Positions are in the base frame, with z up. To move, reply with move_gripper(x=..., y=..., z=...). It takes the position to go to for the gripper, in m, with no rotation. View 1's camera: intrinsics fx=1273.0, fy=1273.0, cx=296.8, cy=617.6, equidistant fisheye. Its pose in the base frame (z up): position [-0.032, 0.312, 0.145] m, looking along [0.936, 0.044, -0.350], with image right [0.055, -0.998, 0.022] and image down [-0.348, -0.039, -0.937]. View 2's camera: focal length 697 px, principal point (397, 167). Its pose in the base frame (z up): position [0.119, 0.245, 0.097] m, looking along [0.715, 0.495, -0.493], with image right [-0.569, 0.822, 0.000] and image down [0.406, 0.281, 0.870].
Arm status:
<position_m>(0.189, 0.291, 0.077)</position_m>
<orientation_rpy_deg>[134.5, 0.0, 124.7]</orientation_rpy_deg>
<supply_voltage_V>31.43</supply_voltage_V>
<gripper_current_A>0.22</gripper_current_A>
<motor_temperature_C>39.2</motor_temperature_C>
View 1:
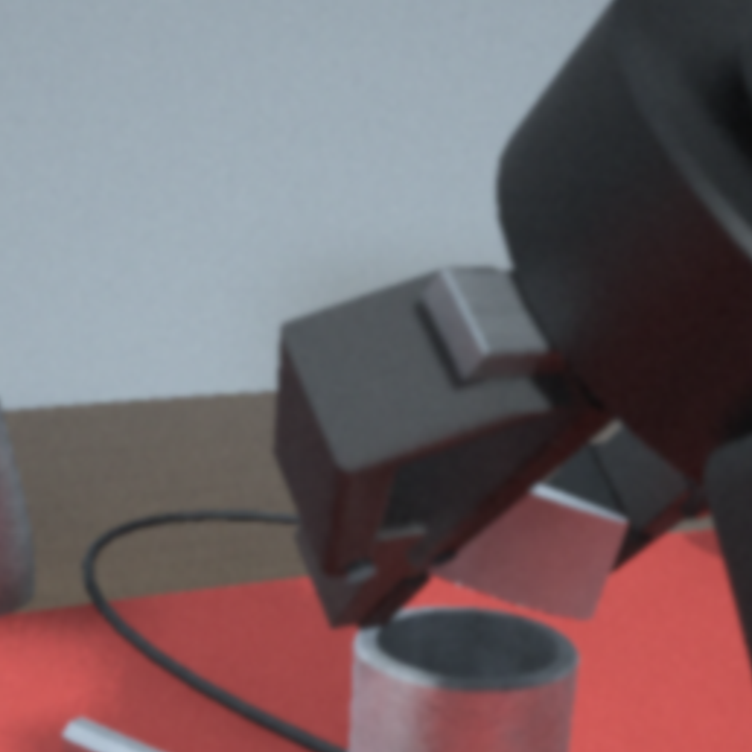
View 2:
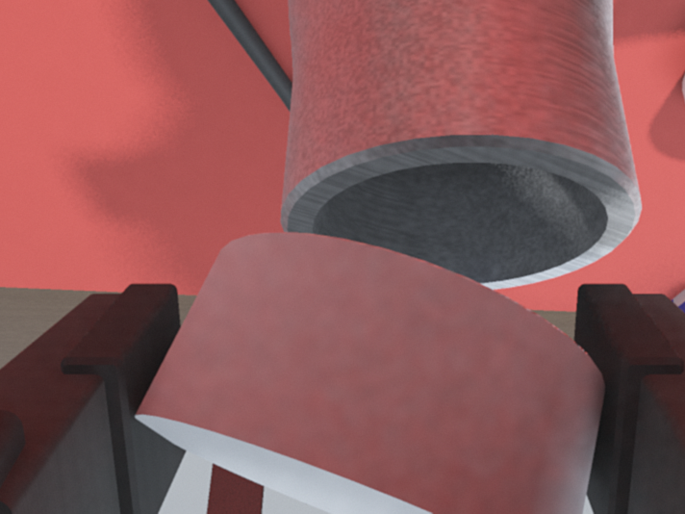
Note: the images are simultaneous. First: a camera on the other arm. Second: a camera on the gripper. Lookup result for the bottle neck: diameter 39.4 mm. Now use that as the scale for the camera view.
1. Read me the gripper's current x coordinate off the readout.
0.189
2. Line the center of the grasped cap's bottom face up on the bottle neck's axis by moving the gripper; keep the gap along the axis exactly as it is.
move_gripper(x=0.180, y=0.292, z=0.077)
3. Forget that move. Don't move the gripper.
move_gripper(x=0.189, y=0.291, z=0.077)
